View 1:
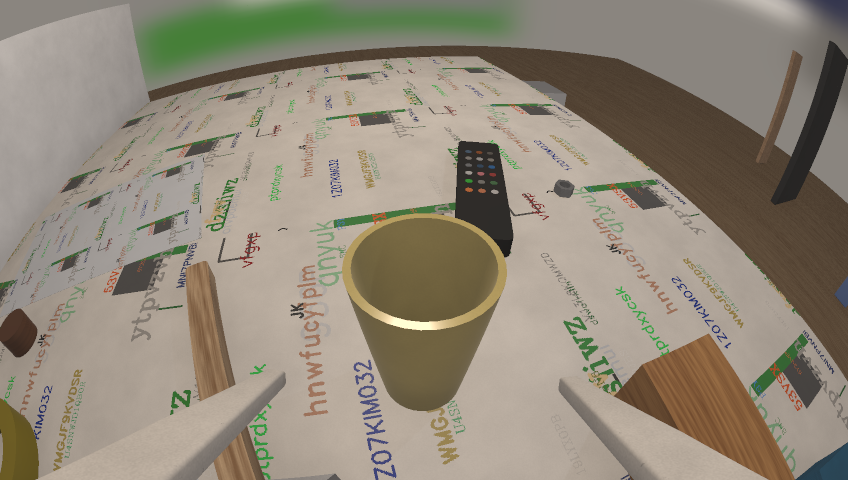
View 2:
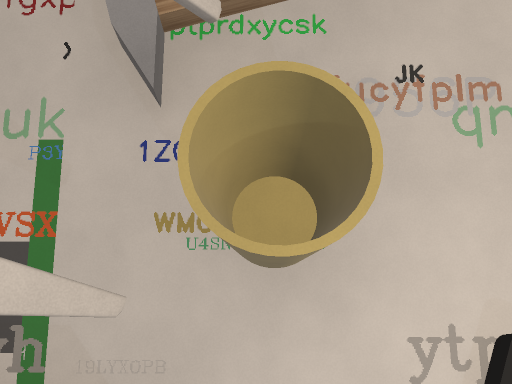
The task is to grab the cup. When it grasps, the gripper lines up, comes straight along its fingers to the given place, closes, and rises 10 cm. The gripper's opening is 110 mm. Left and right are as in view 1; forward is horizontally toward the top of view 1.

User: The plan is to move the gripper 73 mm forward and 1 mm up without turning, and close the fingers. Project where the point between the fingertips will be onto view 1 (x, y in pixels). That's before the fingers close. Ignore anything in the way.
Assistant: [422, 256]

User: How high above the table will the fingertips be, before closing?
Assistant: 68 mm

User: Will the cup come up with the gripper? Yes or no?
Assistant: Yes

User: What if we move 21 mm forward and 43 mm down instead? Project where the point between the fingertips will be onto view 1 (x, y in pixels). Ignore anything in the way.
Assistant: [421, 387]

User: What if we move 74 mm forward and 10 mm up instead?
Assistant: [422, 242]
